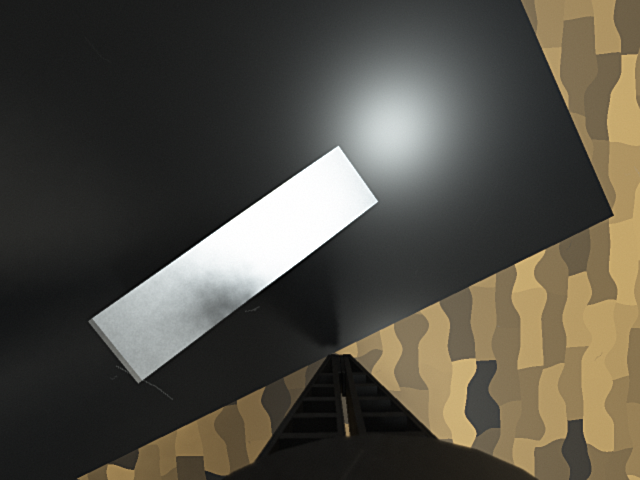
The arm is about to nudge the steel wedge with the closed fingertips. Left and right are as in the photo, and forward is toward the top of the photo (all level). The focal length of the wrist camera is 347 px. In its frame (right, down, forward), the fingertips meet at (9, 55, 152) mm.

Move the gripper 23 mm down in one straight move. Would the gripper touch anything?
Yes.
